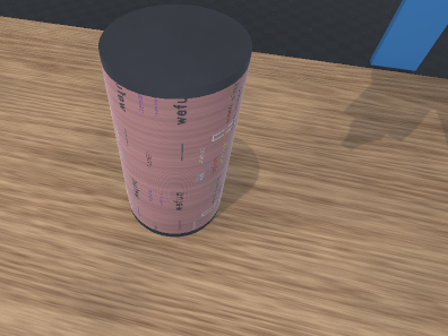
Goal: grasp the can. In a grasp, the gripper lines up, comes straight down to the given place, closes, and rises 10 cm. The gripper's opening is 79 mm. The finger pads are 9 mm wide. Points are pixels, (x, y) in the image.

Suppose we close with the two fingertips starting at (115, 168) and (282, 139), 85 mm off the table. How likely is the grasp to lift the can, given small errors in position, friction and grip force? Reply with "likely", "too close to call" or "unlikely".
unlikely
